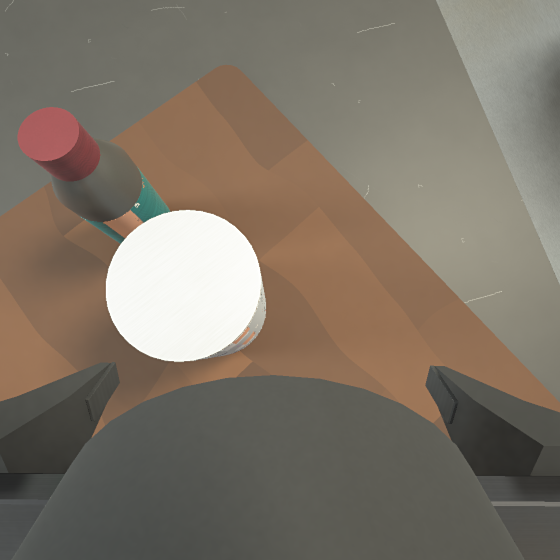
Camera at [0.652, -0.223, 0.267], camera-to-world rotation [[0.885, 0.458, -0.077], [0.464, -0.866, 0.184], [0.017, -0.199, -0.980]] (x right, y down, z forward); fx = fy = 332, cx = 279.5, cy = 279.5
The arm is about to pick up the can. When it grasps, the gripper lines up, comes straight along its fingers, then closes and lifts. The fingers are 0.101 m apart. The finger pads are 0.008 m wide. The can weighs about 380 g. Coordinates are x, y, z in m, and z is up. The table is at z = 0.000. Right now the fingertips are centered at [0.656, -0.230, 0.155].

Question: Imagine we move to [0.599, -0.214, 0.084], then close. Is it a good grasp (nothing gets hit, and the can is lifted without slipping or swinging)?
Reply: Yes
